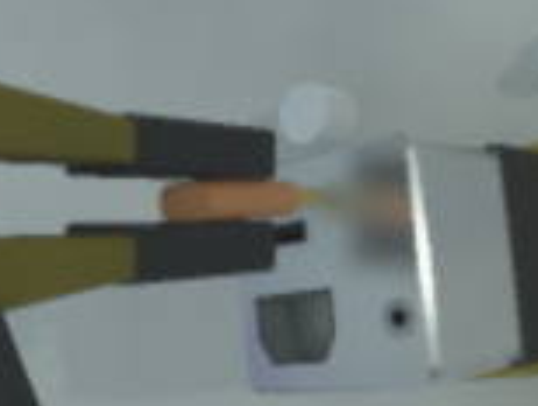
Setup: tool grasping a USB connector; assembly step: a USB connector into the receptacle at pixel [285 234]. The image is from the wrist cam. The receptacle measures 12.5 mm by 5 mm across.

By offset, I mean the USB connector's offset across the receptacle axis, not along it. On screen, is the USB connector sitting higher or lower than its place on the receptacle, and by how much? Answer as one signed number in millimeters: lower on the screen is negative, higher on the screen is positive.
+8.8 mm

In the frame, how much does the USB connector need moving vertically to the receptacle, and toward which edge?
8.8 mm, toward the bottom edge

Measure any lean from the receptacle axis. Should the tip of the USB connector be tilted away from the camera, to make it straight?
No

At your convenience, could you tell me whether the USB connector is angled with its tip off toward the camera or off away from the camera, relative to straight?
Away

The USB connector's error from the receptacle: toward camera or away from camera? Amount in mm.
Toward camera, 7.0 mm.

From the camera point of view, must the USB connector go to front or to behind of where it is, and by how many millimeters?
To behind, 7.0 mm

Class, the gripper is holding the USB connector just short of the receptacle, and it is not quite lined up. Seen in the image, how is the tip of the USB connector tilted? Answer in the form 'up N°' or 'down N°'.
up 4°

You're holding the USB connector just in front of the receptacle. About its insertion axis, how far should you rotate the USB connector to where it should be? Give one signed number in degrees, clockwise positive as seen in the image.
-9°
